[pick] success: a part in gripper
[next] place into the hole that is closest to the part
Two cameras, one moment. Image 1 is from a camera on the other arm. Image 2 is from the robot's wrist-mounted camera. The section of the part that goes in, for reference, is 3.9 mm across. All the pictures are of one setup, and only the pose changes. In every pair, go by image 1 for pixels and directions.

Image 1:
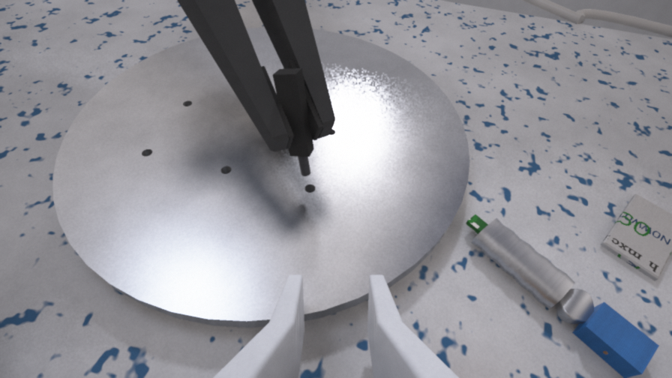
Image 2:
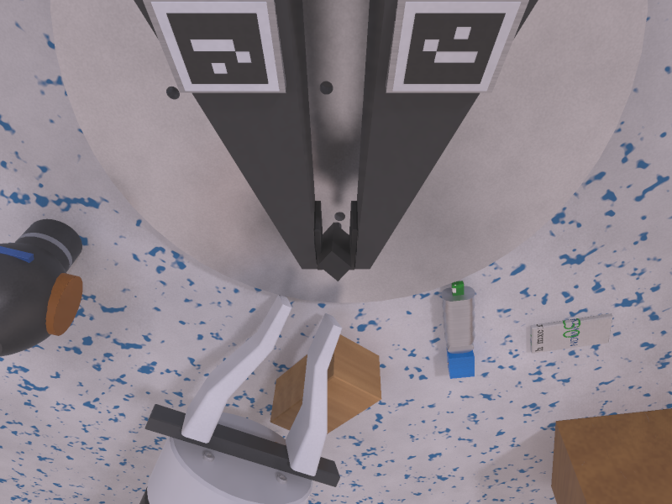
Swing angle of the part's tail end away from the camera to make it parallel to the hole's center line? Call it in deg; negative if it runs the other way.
-17
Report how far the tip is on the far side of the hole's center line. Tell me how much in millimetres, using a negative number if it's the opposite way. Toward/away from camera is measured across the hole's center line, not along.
0.7
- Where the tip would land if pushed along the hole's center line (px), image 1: (306,187)
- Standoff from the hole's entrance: 8.7 mm

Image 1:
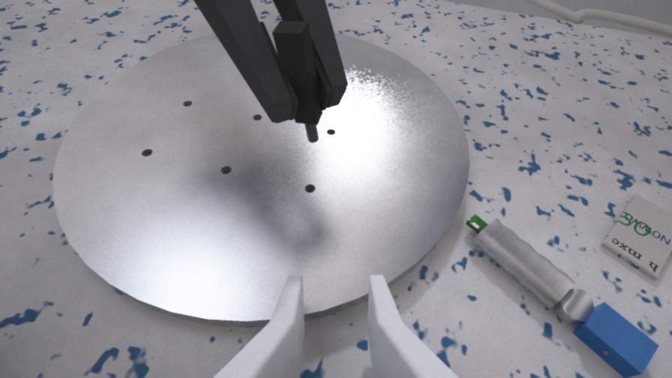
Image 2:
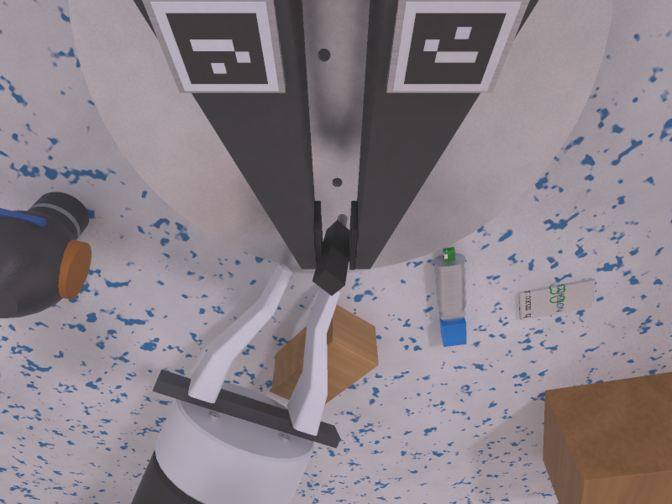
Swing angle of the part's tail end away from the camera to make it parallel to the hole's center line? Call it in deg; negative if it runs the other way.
-1
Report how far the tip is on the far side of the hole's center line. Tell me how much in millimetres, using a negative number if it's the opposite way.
0.8
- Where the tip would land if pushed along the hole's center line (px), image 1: (314,186)
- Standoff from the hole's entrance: 27.1 mm

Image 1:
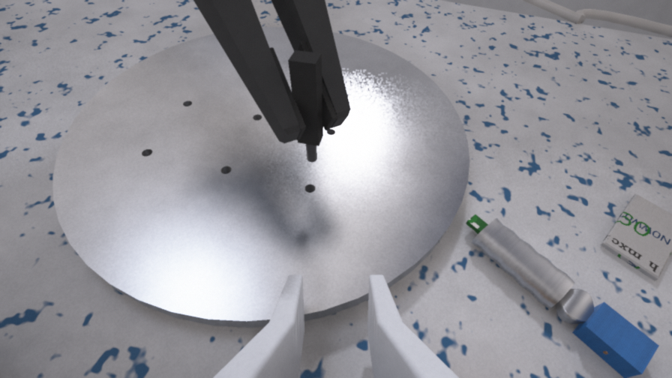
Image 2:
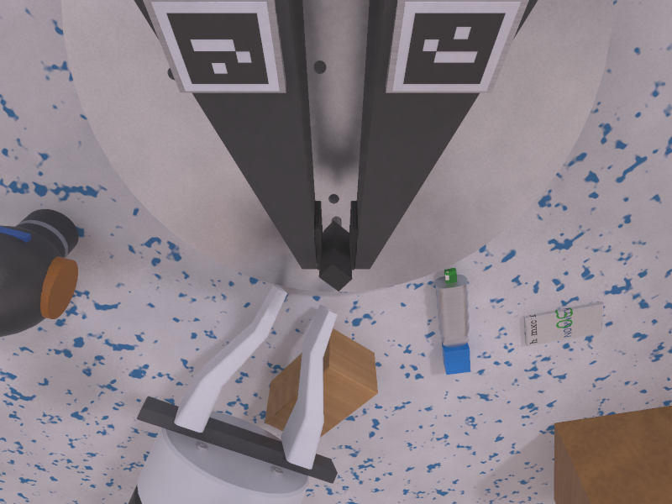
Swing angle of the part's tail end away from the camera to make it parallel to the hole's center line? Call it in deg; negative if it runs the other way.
-4
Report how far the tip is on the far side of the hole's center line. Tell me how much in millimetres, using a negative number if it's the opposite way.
0.3
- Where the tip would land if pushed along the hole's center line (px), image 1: (312,187)
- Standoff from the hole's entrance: 17.6 mm

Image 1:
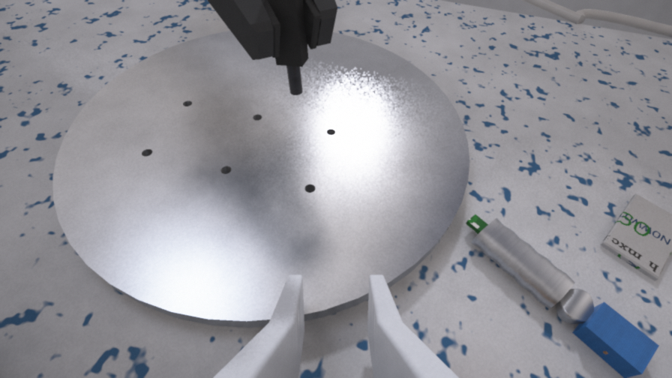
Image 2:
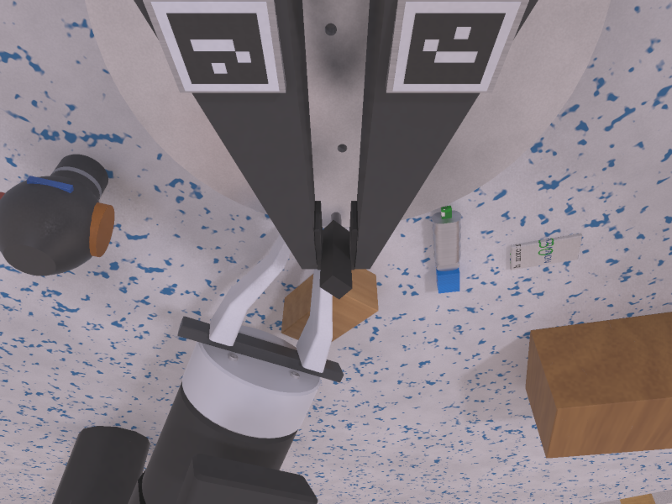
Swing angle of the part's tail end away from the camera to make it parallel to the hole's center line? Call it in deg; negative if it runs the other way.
-9
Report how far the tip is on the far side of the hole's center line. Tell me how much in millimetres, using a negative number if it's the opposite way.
0.8
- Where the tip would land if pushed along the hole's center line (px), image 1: (302,187)
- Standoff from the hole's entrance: 46.8 mm

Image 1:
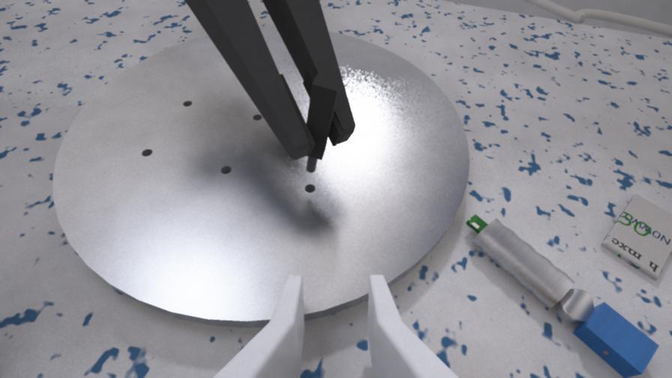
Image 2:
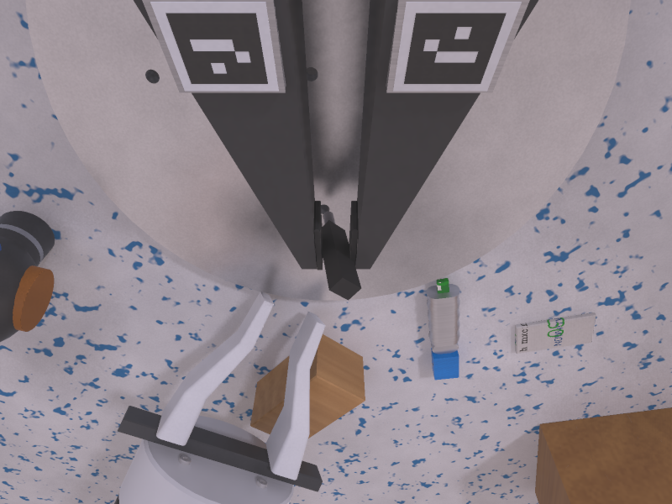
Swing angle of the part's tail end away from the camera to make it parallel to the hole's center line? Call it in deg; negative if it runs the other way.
-2
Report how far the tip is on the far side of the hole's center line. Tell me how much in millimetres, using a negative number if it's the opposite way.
3.1
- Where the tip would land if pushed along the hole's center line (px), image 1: (311,182)
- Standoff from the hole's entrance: 8.4 mm
